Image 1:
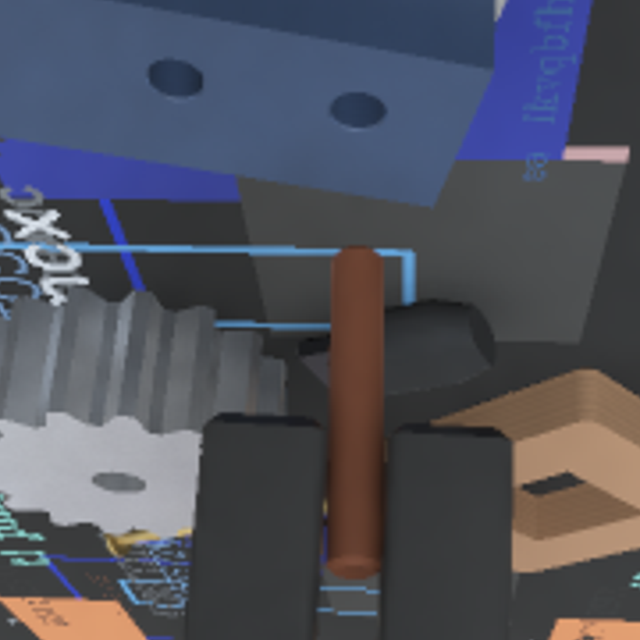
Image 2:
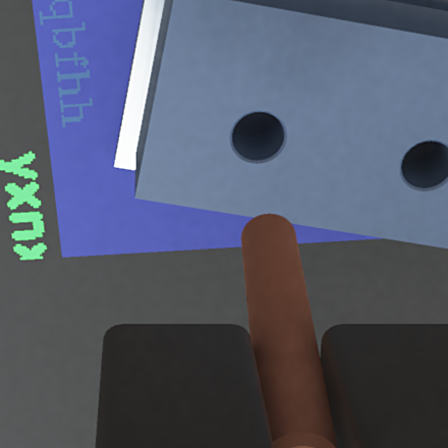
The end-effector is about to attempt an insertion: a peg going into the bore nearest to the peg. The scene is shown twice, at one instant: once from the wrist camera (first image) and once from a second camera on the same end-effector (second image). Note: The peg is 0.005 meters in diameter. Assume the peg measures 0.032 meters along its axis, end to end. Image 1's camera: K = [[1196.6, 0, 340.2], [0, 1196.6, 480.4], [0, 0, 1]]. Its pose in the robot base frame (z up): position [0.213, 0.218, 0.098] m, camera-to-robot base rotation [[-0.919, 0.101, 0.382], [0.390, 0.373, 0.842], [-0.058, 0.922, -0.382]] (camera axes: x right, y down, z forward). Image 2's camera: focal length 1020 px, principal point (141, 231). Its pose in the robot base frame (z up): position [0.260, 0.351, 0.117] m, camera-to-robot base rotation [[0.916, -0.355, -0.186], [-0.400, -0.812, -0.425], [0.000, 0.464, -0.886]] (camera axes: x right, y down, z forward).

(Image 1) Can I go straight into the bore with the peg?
No. Tilt the peg's back end 2° left, pivoting on its leading end. Move the peg 1 mm left and 2 mm to the far side. Then guide it straight in.
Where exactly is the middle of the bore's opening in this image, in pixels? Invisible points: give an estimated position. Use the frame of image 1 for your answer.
(357, 112)
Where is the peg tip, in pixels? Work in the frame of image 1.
(357, 256)
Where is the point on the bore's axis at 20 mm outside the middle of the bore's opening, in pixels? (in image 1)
(346, 279)
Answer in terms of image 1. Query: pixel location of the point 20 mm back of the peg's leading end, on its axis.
(355, 447)
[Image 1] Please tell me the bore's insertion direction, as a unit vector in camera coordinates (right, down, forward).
[0.06, -0.92, 0.38]
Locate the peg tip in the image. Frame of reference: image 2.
(268, 234)
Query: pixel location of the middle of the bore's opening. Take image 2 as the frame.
(258, 137)
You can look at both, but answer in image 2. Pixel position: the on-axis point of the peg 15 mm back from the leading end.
(280, 325)
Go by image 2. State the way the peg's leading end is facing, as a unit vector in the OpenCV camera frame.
[0.04, -0.47, 0.88]
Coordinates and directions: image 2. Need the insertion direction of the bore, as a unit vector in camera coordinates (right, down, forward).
[0.00, -0.46, 0.89]
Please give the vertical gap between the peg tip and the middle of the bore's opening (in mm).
19
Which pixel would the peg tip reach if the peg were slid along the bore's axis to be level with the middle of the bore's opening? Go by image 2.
(248, 153)
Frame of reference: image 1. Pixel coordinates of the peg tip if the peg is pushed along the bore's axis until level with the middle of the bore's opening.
(367, 100)
